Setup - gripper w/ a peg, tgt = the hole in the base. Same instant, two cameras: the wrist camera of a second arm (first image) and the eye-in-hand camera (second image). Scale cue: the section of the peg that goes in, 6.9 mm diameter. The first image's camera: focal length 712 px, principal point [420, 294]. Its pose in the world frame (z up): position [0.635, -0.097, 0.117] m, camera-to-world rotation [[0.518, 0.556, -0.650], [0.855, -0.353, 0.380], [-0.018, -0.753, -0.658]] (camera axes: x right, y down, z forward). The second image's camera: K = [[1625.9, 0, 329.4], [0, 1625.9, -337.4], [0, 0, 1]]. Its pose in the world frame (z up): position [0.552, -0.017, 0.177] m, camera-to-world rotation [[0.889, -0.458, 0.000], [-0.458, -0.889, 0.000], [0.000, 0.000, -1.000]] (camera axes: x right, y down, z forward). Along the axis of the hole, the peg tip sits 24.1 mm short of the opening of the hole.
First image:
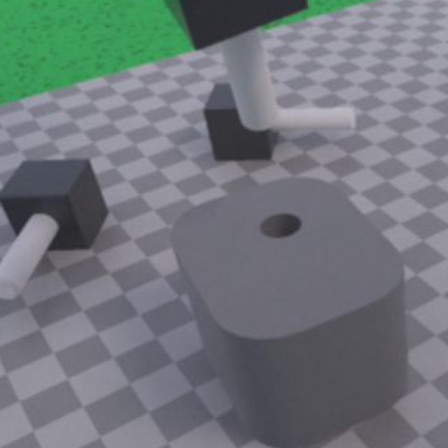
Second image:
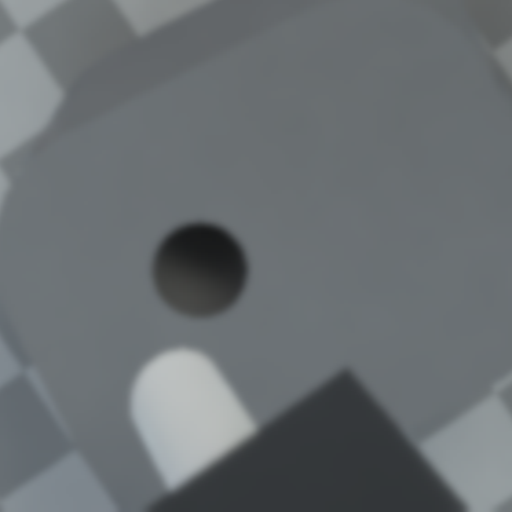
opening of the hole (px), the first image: [280, 225]
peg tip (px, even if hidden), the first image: [260, 119]
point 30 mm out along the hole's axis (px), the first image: [256, 88]
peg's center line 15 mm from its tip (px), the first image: [244, 55]
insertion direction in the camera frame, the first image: [0.02, 0.75, 0.66]
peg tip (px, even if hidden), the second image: [174, 392]
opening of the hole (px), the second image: [200, 270]
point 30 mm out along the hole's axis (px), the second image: [166, 427]
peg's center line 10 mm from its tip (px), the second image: [209, 452]
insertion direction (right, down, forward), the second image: [0.00, 0.00, 1.00]
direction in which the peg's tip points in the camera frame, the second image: [-0.34, 0.01, 0.94]
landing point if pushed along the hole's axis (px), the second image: [200, 272]
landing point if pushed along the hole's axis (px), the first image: [279, 225]
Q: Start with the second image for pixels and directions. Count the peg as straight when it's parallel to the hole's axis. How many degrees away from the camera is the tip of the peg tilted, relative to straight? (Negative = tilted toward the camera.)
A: 5°
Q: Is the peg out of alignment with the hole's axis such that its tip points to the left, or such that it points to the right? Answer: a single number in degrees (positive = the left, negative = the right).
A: 19
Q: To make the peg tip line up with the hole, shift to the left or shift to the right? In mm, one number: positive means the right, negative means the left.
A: 0.0
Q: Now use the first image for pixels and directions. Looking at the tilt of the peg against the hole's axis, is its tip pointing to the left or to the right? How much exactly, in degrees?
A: right, 3°
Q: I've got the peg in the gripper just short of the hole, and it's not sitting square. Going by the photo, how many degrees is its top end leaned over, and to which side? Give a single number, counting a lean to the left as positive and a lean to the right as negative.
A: 3°
